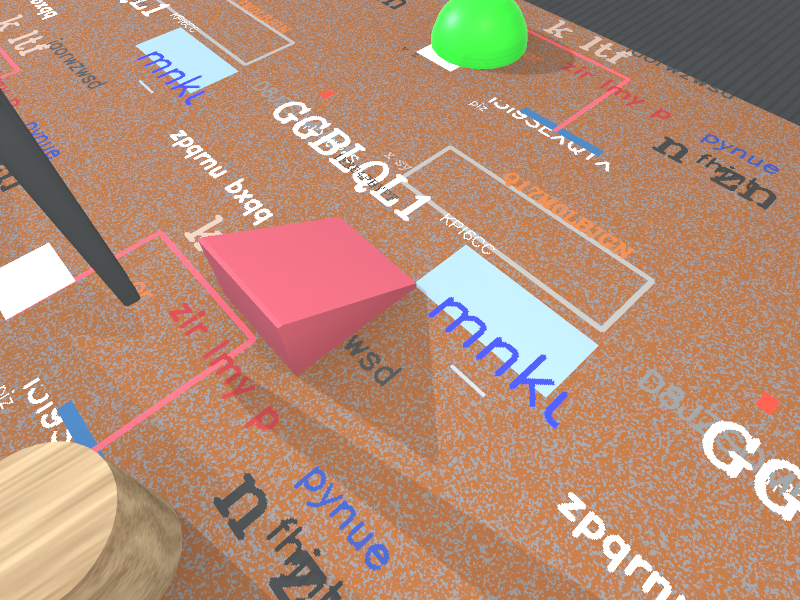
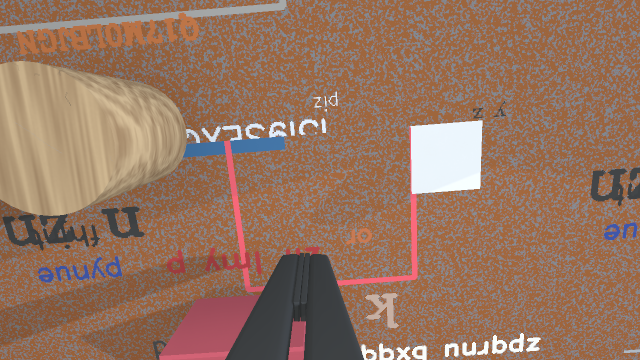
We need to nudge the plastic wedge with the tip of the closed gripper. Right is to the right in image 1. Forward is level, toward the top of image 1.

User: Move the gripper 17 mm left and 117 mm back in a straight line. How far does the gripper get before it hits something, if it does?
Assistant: About 61 mm
